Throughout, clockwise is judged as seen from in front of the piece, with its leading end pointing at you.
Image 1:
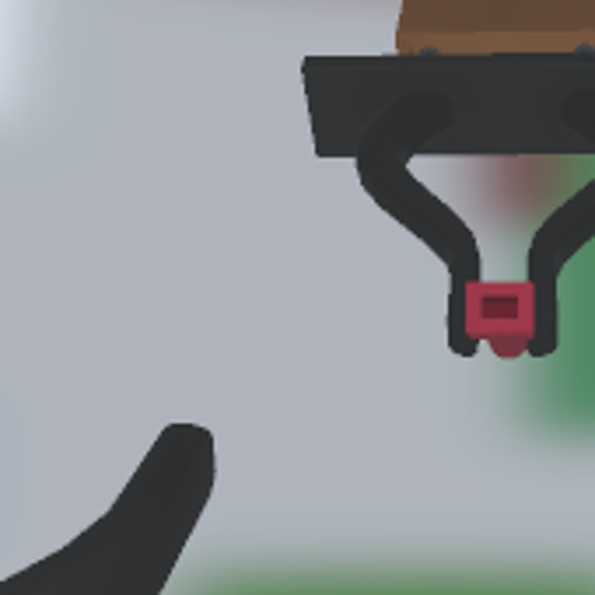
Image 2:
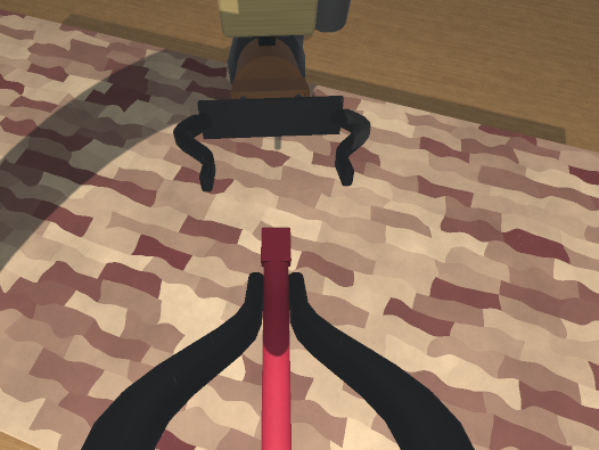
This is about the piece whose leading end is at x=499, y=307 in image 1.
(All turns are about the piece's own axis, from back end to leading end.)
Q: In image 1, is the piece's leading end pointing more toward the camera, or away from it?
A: toward

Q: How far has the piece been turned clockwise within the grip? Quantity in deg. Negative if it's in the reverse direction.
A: 0
